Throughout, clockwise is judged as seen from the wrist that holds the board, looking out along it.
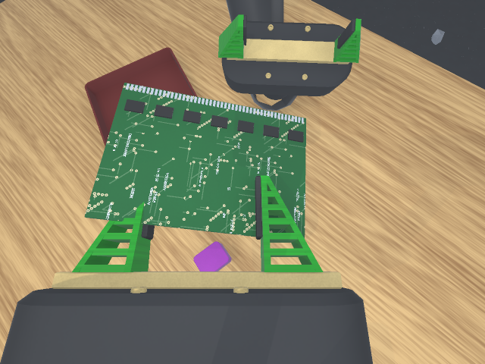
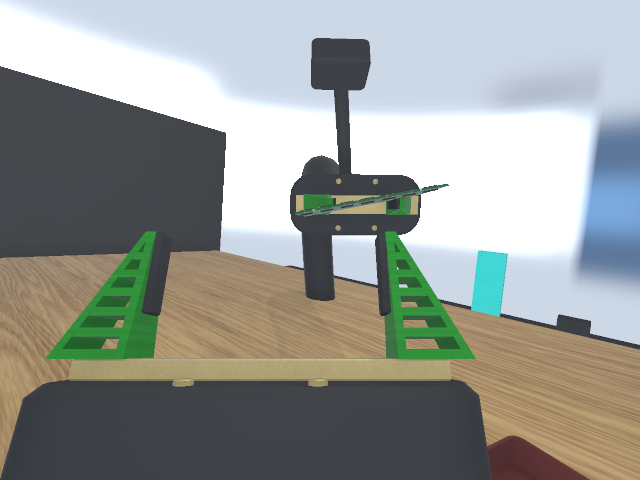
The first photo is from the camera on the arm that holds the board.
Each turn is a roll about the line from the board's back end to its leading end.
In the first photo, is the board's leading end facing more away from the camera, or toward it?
away
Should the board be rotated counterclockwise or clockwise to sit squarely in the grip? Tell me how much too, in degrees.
counterclockwise, 11 deg
